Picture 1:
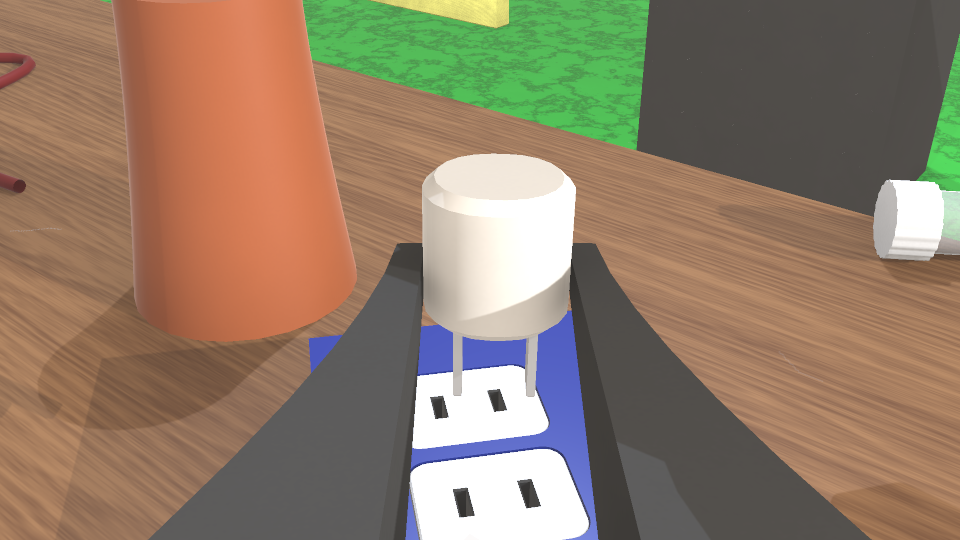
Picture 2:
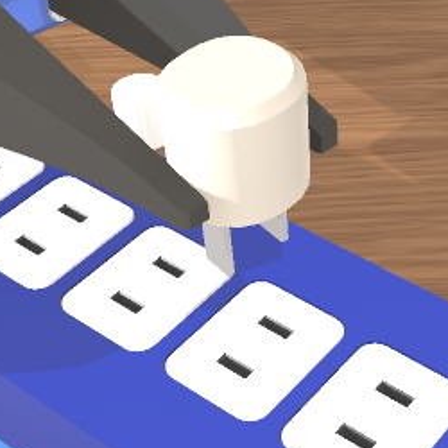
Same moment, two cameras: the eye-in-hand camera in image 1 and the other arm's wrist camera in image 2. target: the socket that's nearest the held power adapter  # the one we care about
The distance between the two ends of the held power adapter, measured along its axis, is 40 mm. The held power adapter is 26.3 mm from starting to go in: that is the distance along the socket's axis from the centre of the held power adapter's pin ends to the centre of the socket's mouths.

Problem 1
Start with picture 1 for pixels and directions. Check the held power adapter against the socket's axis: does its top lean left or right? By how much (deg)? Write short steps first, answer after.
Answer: Leading end at (493, 387)
30 mm back along its center line: (497, 234)
If it were straight, that would be at (495, 236)
The difference has a component of 2.7 px right
At about 6.2 px/mm, that's 2.7 / 6.2 = 0.4 mm
Its top leans asin(0.4 / 30) = 1° that way, so its leading end points left
Answer: right, 1°
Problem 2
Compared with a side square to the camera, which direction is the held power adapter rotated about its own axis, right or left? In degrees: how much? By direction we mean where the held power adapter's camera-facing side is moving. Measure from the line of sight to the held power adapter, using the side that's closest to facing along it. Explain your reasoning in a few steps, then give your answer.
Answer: Across its leading end, its midline runs from (453, 386) to (533, 387)
Square to the camera, that would run from (453, 386) to (533, 388)
So it's rolled about 2° right
Answer: right, 2°
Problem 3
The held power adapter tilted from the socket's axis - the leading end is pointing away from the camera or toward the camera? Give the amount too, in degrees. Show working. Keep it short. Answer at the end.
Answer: Leading end at (493, 387)
30 mm back along its center line: (497, 234)
If it were straight, that would be at (495, 236)
The difference has a component of 2.3 px away from the camera
At about 2.89 px/mm, that's 2.3 / 2.89 = 0.8 mm
Its top leans asin(0.8 / 30) = 2° that way, so its leading end points toward the camera
Answer: toward, 2°
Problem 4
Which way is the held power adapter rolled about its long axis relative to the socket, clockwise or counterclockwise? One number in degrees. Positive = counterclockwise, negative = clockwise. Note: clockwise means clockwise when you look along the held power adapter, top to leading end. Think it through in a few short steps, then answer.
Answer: Across its leading end, its midline runs from (453, 386) to (533, 387)
Matched to the socket, that would run from (454, 391) to (532, 383)
So it's rolled about 11° clockwise
Answer: -11
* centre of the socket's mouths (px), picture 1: (496, 497)
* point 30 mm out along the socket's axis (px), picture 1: (497, 369)
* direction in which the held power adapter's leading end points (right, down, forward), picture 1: [-0.01, 0.88, 0.47]
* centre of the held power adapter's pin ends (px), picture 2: (248, 249)
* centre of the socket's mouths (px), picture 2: (255, 346)
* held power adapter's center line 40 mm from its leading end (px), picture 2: (230, 73)
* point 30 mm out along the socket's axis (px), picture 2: (244, 237)
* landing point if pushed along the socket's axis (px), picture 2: (257, 343)
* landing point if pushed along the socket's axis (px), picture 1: (492, 498)
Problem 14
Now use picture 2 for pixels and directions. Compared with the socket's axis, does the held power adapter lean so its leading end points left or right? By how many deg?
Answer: 0°
